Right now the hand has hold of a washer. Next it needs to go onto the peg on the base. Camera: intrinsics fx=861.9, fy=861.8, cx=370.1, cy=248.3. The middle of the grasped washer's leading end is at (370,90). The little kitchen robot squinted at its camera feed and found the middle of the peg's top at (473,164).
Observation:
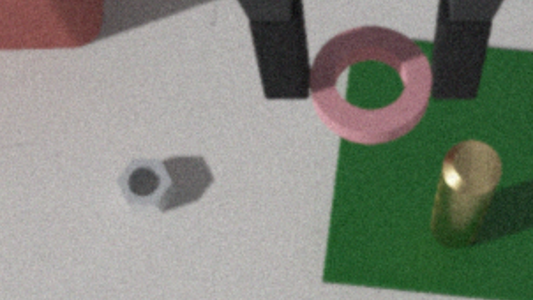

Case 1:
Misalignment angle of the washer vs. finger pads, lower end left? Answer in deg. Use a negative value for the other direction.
1
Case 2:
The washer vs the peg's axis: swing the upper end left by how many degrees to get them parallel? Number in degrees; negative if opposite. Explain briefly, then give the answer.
Lower end at (370,90)
10 mm back along its center line: (371,65)
If it were straight, that would be at (370,67)
The difference has a component of 0.3 px right
At about 5.03 px/mm, that's 0.3 / 5.03 = 0.1 mm
Its upper end leans asin(0.1 / 10) = 1° that way, so its lower end points left
So: 1
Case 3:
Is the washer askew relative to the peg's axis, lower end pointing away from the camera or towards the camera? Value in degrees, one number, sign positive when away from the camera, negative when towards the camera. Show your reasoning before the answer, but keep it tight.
If it were straight, the washer would be seen about 27° from end-on
It's seen about 29° from end-on
Its upper end leans 29 - 27 = 2° away from the camera, so its lower end points towards the camera
So: -2
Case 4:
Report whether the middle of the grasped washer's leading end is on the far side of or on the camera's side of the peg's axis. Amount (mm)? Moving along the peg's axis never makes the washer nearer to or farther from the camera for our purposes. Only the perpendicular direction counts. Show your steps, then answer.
Lower end at (370,90), peg at (473,164)
Gap along the axis ≈ 8.1 mm
Pushed straight on, it lands at (370,107)
Its miss has a component of 42.6 px away from the camera
Scale that way ≈ 4.26 px/mm
Offset = 42.6 / 4.26 = 10.0 mm
So: Far side, 10.0 mm
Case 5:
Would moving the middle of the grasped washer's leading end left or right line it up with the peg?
Right
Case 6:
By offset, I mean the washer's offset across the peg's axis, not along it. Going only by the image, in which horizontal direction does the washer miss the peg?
Leftward
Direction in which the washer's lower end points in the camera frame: [-0.01, 0.32, 0.95]
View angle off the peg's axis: 23°
